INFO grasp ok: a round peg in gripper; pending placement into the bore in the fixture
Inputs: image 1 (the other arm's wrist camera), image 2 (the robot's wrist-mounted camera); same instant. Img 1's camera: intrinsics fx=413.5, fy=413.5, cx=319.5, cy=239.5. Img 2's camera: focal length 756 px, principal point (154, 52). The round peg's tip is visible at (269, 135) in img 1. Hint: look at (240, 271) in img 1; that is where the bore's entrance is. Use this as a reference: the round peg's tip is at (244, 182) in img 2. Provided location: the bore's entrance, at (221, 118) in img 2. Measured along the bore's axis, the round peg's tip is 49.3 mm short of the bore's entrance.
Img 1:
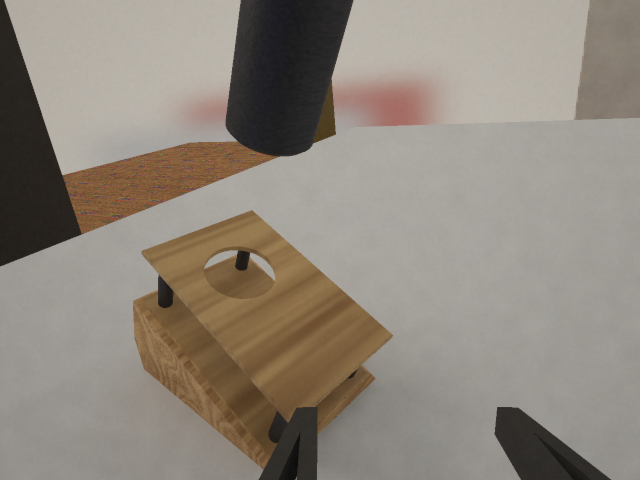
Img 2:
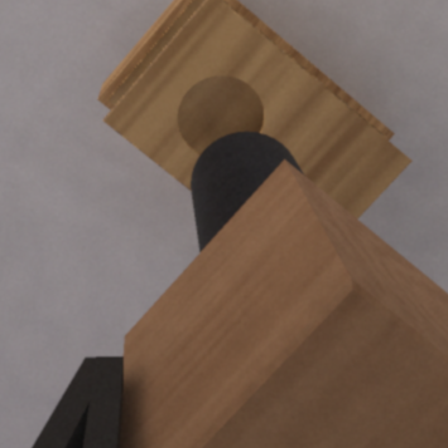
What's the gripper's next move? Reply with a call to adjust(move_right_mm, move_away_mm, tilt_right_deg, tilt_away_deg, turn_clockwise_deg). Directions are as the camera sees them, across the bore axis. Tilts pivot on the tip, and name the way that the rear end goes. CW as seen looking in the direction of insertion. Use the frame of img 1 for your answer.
adjust(-0.4, 0.2, 0, 0, 0)
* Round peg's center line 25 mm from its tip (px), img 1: (291, 29)
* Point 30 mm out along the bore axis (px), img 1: (255, 196)
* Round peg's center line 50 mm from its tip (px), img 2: (289, 307)
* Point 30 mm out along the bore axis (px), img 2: (232, 152)
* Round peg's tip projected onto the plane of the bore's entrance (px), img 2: (222, 118)
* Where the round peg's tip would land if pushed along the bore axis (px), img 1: (242, 271)
